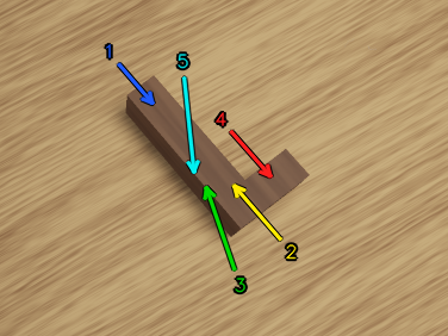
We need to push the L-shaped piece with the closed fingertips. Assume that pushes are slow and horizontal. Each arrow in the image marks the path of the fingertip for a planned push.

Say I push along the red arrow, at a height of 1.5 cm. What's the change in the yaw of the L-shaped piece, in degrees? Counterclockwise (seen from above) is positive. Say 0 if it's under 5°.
-11
